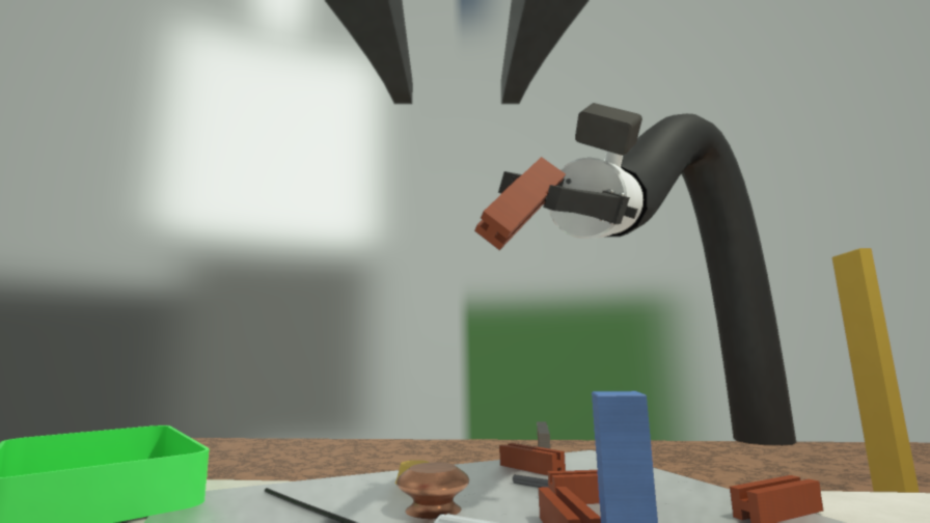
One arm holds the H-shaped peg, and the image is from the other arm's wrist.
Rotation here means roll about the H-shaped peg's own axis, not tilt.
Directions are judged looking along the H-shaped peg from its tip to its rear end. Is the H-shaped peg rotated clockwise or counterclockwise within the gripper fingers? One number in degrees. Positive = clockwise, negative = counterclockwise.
24.0

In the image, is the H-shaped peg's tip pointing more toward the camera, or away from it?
Toward

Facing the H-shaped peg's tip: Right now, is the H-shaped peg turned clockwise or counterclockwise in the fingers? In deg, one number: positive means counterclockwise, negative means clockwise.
-24.0

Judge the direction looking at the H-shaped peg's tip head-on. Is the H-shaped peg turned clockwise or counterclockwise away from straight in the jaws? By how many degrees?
24.0° clockwise
